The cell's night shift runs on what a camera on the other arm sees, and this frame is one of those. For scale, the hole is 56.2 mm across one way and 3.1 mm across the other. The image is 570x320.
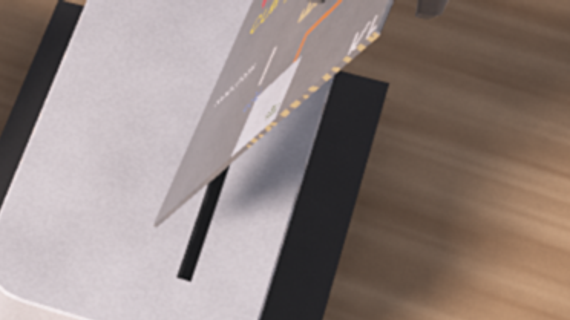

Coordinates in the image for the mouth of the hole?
x=219, y=172
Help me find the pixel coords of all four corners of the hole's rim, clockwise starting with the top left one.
x=246, y=71, x=260, y=74, x=191, y=282, x=176, y=277
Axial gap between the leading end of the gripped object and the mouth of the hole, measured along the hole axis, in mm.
16.8 mm
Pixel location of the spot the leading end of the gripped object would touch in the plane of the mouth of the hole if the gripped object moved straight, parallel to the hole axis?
x=191, y=163
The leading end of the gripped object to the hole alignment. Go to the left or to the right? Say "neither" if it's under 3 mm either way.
right
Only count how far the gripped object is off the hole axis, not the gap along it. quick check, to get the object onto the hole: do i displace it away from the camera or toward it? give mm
toward the camera, 0.7 mm
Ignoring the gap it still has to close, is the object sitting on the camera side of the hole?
No
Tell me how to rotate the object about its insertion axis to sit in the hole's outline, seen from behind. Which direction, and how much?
Counterclockwise, 3 degrees
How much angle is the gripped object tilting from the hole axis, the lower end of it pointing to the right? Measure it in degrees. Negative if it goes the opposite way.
-16
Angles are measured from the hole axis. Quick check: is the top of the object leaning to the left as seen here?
No.
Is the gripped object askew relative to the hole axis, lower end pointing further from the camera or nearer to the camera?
further
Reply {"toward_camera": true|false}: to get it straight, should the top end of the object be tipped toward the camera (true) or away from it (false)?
{"toward_camera": false}
